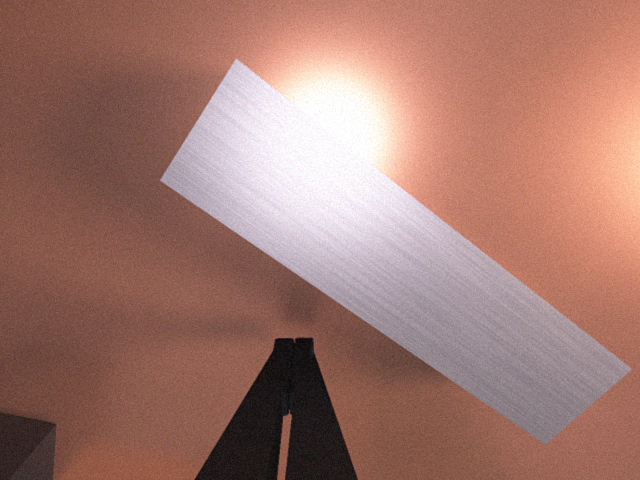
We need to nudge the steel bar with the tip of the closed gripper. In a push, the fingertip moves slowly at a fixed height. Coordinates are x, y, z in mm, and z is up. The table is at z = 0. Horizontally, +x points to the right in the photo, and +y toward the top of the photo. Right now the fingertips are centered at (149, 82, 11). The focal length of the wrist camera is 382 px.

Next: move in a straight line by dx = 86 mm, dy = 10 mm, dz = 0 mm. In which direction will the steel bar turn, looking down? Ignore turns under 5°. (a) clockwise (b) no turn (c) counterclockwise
c

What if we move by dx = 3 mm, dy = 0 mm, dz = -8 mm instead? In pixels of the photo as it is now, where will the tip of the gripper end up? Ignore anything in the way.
(305, 334)

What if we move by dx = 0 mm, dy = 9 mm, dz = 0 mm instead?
(294, 324)

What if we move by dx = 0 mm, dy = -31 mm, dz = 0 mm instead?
(296, 419)
